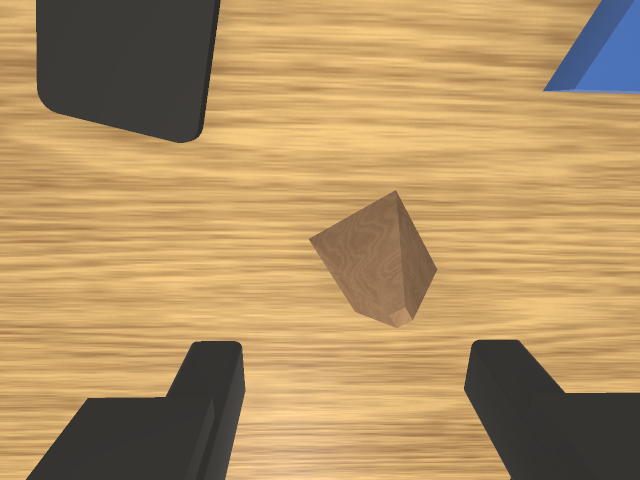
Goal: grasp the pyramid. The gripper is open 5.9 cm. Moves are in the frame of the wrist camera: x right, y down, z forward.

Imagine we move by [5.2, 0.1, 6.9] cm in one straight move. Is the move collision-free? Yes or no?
No
